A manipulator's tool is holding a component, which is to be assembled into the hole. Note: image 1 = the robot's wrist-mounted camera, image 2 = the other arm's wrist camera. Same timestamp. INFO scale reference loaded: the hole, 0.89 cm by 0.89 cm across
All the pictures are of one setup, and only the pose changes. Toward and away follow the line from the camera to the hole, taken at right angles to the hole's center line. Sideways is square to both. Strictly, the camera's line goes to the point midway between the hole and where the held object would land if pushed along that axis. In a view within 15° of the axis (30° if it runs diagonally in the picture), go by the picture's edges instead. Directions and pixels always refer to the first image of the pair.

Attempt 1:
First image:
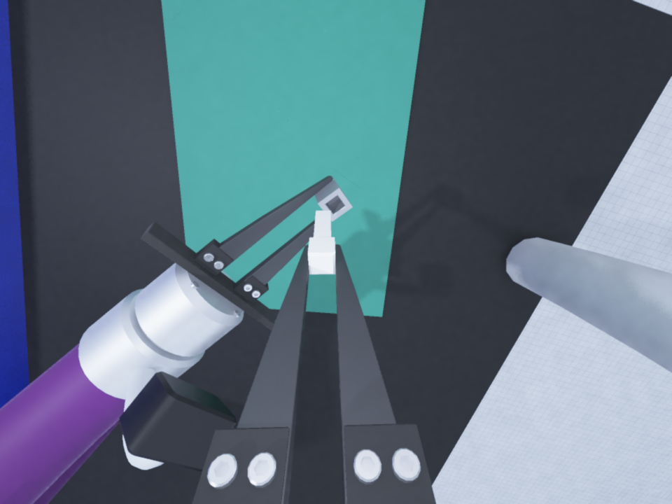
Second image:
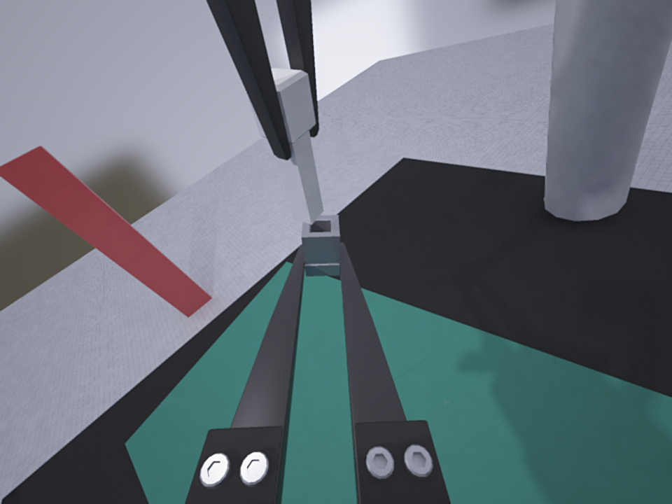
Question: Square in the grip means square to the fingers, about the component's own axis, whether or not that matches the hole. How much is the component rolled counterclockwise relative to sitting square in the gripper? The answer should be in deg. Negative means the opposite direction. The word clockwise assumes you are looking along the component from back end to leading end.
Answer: 0

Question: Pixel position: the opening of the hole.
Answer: (335, 205)

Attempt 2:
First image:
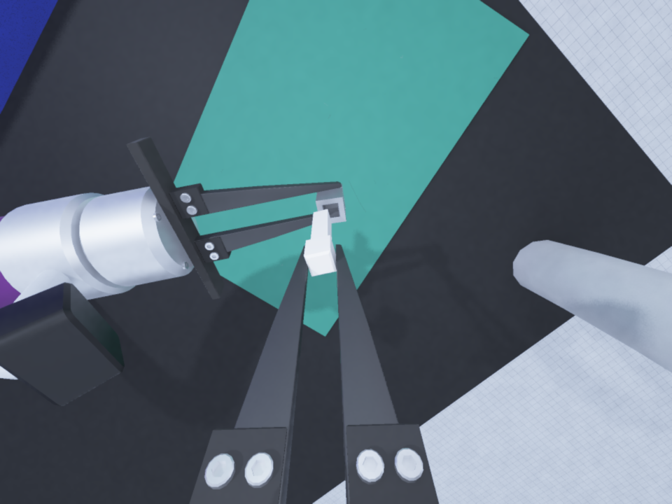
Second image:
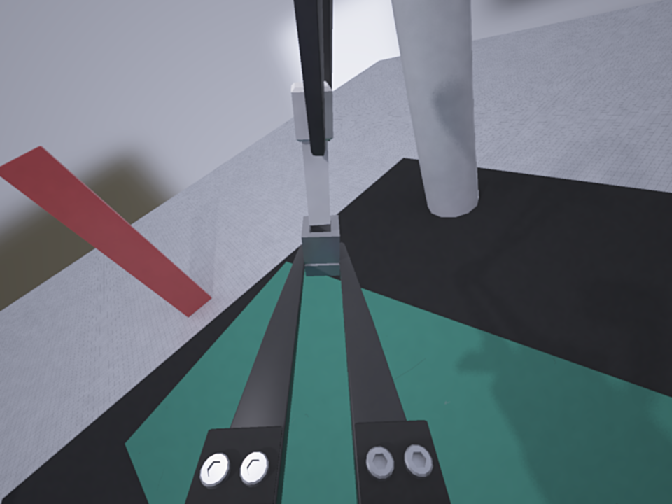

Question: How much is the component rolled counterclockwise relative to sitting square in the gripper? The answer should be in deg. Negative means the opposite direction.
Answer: 14

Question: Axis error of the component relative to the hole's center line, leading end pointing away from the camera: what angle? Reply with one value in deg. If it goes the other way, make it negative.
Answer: 0

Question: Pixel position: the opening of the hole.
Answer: (331, 211)

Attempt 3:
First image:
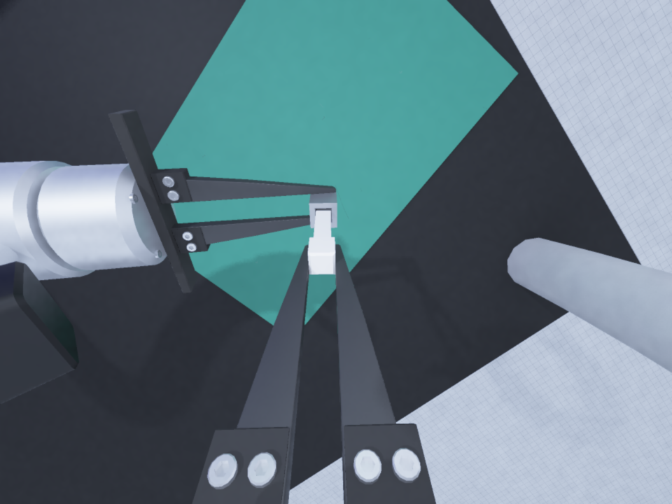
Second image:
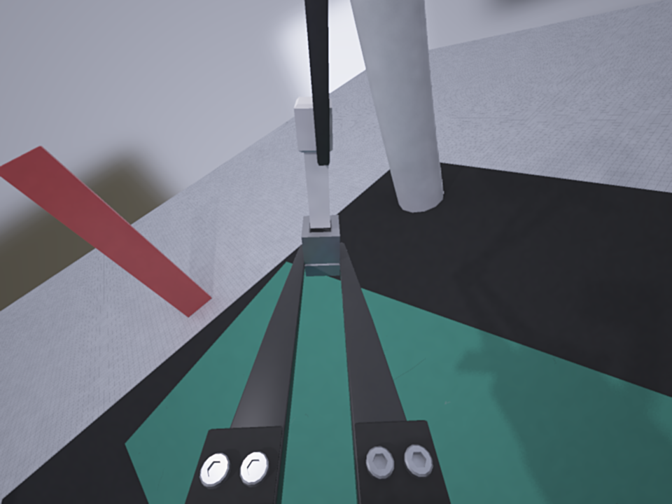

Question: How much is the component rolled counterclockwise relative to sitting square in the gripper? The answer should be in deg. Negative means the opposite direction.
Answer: 0

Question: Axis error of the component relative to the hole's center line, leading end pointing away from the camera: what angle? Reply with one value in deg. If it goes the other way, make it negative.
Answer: 0

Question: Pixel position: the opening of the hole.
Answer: (323, 215)

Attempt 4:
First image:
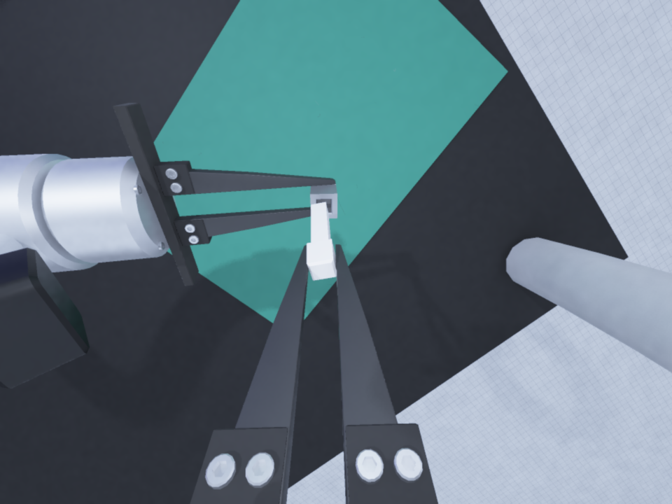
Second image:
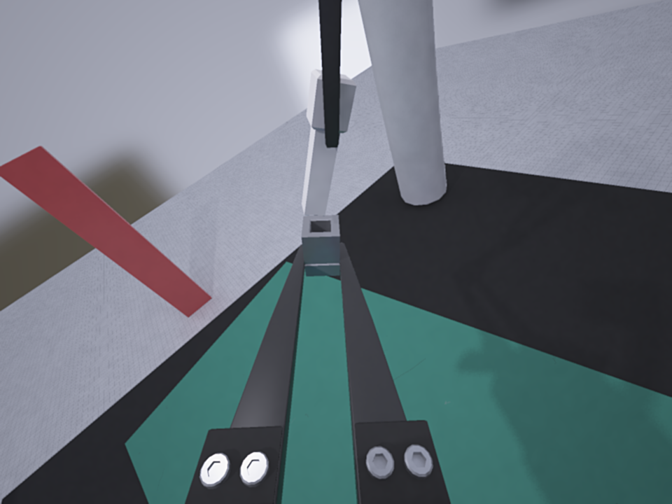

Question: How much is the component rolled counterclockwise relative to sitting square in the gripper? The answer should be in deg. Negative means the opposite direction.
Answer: 10

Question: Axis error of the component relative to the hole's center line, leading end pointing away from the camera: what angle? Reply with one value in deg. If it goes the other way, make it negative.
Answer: -11

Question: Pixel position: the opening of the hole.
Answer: (324, 206)

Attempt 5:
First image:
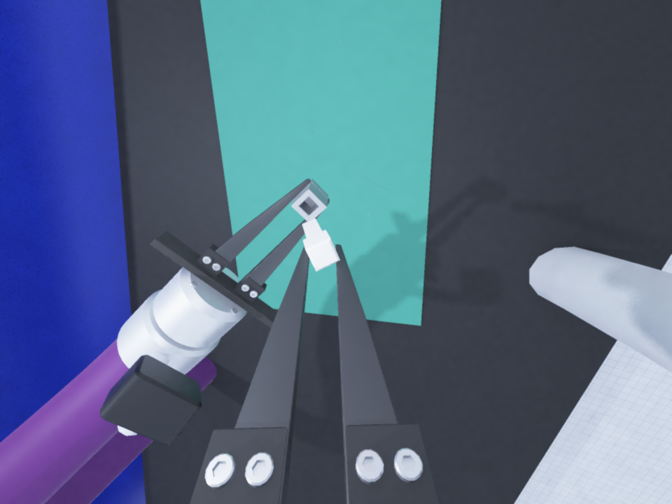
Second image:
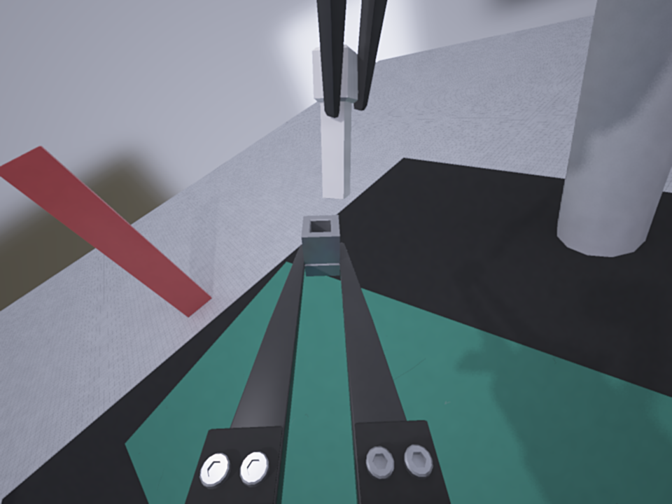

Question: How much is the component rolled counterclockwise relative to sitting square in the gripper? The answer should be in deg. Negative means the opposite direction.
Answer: 22

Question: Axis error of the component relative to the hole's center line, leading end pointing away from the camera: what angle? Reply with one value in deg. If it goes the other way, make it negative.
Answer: 13

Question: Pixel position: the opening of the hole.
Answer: (308, 206)
